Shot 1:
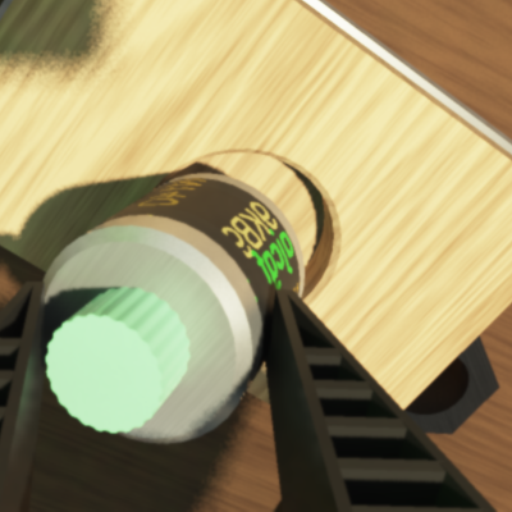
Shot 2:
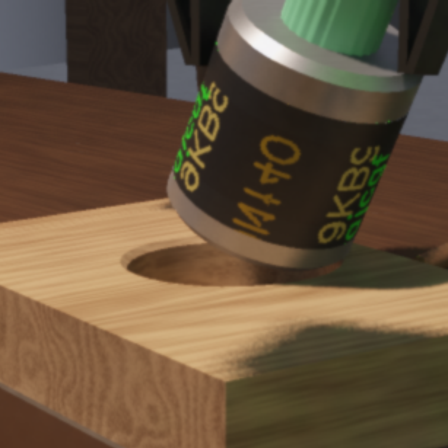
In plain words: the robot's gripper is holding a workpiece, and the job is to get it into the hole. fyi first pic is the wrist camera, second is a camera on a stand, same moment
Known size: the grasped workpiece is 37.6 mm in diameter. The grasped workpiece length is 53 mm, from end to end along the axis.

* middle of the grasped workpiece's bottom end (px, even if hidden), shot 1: (214, 262)
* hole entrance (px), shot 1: (236, 246)
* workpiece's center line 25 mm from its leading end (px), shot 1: (170, 306)
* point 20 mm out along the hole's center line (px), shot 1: (247, 295)
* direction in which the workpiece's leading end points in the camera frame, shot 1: [0.38, -0.25, 0.89]
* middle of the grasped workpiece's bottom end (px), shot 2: (256, 222)
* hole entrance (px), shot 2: (231, 259)
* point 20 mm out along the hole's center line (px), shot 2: (231, 158)
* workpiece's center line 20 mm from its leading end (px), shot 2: (290, 132)
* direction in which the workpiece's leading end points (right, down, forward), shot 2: [-0.26, 0.77, 0.58]
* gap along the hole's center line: 0.79 cm
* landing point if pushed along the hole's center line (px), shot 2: (256, 261)
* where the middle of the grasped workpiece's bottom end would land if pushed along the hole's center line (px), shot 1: (211, 244)
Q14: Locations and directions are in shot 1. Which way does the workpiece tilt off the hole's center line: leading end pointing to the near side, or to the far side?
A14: far side
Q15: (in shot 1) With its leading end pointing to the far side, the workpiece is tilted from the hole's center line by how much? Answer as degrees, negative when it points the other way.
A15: 13
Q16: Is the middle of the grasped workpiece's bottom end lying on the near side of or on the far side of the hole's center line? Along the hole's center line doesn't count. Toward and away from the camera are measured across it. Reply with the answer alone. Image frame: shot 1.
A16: near side
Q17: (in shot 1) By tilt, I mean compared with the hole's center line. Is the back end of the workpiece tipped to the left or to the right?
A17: left
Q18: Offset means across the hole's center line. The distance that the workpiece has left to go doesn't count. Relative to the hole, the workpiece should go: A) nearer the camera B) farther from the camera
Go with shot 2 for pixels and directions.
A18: B
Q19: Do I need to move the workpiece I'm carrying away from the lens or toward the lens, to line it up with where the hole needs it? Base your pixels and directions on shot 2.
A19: I need to move it away from the lens.
